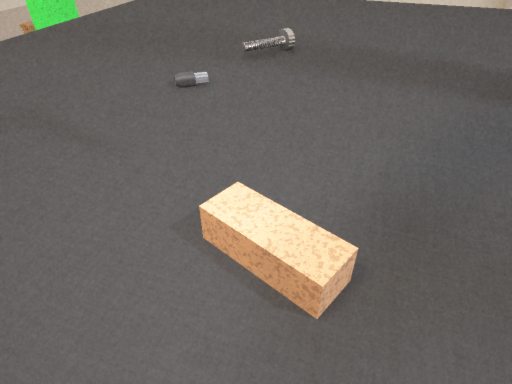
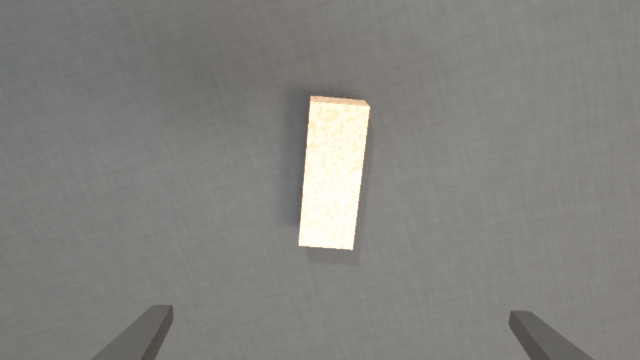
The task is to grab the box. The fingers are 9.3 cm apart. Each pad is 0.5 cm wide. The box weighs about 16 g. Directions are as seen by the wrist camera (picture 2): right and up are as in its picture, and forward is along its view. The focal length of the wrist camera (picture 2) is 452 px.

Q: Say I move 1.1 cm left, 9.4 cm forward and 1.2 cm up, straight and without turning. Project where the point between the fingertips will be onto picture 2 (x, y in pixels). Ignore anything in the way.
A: (309, 232)

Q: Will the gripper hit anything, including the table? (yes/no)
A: no

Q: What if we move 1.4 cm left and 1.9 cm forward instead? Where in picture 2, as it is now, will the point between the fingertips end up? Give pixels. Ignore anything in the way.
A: (295, 296)

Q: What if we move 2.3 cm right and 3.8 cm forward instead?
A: (402, 282)

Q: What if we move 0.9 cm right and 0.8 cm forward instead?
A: (372, 306)

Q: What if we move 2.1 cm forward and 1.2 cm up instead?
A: (339, 258)
